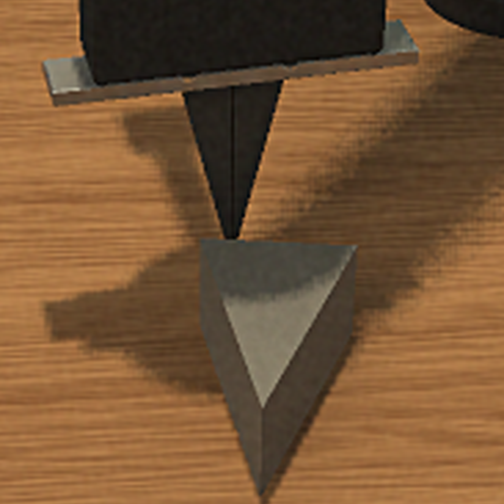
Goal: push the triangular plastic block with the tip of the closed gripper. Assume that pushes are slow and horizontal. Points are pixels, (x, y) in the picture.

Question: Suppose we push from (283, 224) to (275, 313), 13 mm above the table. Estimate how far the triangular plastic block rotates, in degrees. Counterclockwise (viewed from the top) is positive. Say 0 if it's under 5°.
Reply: 0
